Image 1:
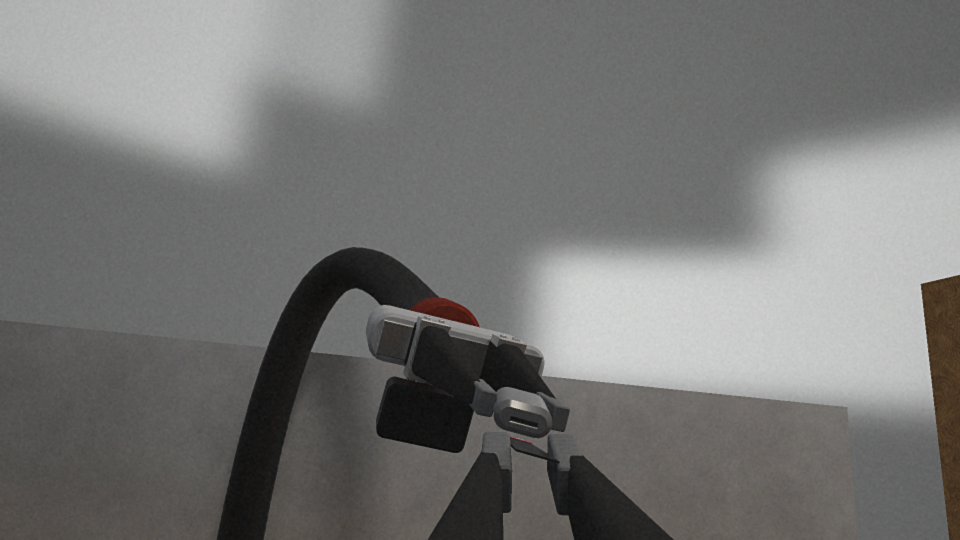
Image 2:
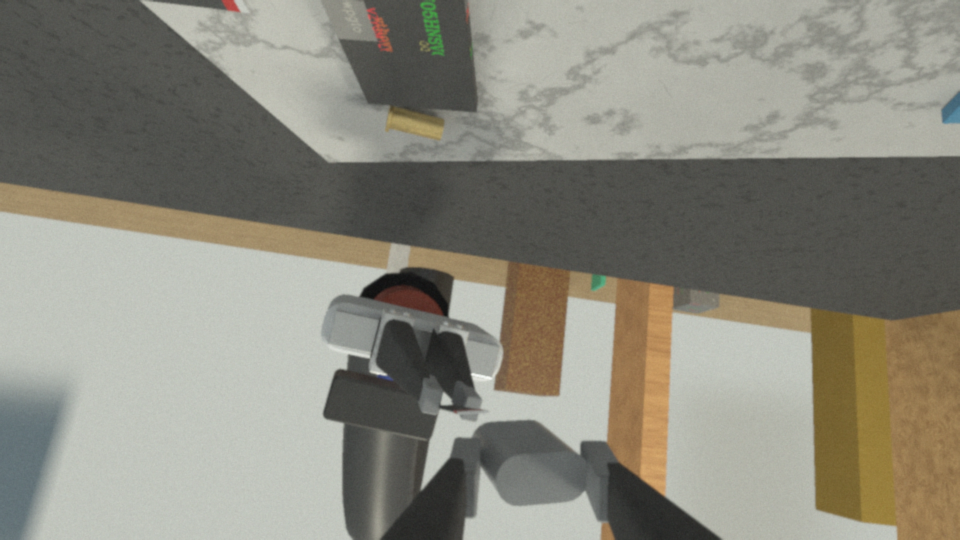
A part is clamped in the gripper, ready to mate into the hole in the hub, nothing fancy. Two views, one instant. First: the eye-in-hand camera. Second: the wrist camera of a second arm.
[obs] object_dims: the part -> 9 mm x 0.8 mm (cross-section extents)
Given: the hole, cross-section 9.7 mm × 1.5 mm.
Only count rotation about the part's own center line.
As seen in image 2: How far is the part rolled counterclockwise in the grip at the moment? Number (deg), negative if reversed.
14
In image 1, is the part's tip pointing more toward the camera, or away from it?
away
